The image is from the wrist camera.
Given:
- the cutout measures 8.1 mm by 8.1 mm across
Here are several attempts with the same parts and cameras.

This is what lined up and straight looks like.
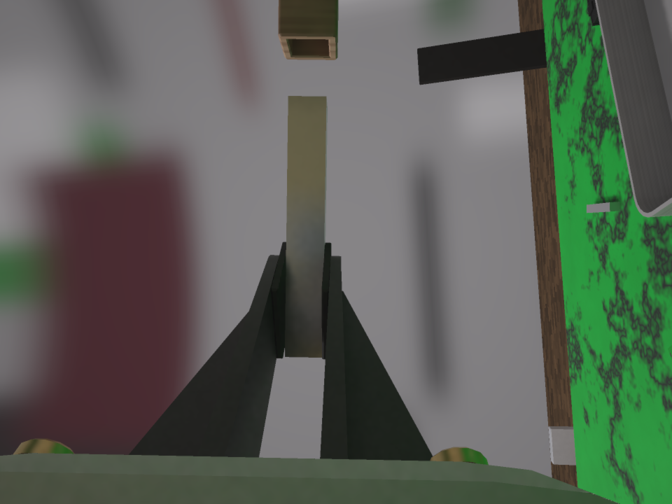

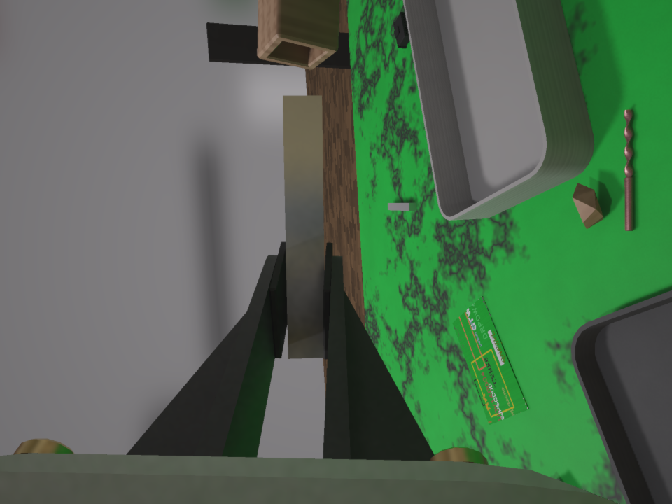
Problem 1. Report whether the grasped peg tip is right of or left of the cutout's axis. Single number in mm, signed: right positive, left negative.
1.4
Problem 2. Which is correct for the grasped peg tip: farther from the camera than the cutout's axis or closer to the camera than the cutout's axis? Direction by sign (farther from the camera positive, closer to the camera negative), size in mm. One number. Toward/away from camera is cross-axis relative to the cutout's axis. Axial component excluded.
9.2
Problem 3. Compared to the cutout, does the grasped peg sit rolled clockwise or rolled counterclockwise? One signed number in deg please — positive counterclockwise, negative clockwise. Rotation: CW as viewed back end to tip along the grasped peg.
24
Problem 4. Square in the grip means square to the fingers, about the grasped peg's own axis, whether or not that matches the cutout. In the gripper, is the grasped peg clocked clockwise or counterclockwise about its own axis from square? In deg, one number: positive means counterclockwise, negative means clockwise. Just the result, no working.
-4

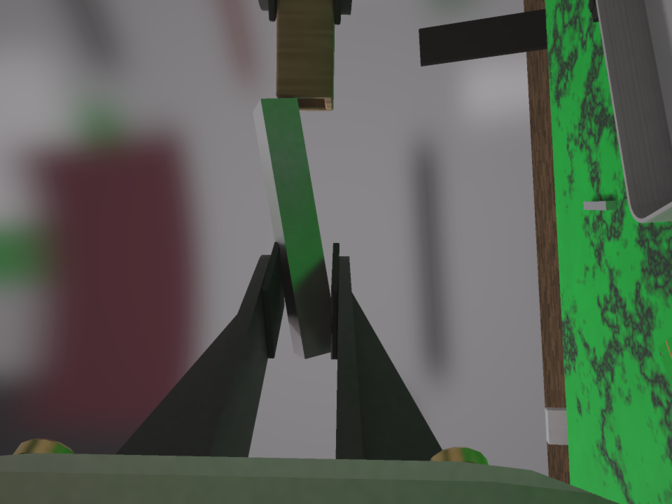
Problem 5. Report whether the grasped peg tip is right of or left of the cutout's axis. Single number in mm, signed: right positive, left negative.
-6.8
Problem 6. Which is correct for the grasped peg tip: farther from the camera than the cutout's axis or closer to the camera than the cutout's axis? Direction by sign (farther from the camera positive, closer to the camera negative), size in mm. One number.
-2.7
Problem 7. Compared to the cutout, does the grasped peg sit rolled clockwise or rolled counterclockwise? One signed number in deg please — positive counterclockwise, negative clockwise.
-23
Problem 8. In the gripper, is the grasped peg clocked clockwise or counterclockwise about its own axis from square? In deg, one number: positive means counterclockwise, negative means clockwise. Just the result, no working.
-23
